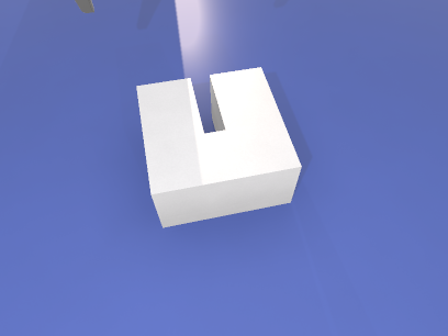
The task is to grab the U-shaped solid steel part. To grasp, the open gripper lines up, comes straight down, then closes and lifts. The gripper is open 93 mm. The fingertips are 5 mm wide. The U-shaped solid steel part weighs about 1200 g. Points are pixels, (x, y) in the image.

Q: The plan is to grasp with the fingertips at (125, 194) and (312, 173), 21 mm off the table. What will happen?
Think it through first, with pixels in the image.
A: Way in: clear.
The fingers overlap it by 13 mm from their tips.
Width at the pads: 70 mm
Once gripped, the pads press on it head-on.
Weight: about 1200 g
Center of mass: (214, 146), 27 mm horizontally from the middle of where it's gripped
That's more twist than the pads can resist.
Answer: It swings in the fingers, since they grip too far from its center of mass.
